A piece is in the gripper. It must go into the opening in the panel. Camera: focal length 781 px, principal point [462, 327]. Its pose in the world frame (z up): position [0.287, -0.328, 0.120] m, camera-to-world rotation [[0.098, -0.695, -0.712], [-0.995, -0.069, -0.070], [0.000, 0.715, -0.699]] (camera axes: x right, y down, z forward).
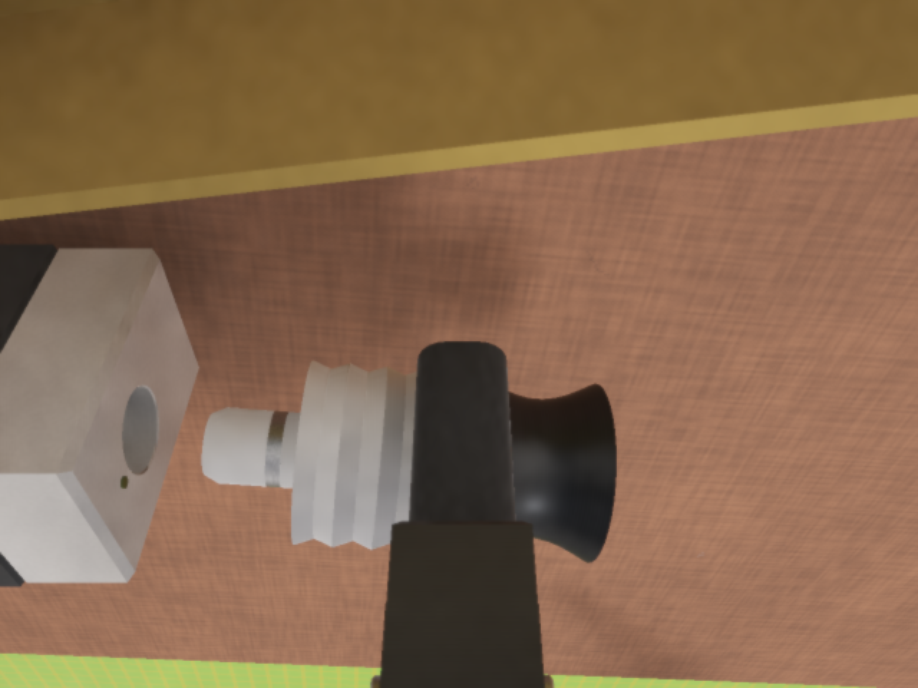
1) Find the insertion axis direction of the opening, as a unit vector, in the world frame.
[-0.10, 1.00, 0.00]

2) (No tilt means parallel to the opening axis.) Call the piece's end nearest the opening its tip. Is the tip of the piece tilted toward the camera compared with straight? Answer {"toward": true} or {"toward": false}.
{"toward": true}

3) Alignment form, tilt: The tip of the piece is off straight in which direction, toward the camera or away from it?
The tip is off straight by 7° toward the camera.

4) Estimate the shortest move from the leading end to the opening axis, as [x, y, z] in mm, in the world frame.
[2.2, 0.2, -1.3]

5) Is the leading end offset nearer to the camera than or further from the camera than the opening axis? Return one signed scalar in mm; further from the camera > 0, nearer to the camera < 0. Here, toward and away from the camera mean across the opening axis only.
1

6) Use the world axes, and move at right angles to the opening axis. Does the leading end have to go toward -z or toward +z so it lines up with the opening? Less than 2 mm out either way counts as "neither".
neither

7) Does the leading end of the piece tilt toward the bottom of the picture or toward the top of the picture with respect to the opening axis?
Up

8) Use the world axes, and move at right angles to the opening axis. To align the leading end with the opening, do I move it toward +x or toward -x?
+x

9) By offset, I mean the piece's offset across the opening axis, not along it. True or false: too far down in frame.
True

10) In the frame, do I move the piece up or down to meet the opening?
up
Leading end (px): [209, 444]
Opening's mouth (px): [141, 429]
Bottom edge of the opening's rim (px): [139, 473]
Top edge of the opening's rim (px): [144, 386]
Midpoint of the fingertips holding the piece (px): [462, 437]
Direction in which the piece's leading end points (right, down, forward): [-0.99, -0.09, -0.10]
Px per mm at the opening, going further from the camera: 2.4
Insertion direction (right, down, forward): [-1.00, 0.00, 0.00]
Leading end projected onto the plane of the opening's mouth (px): [143, 444]
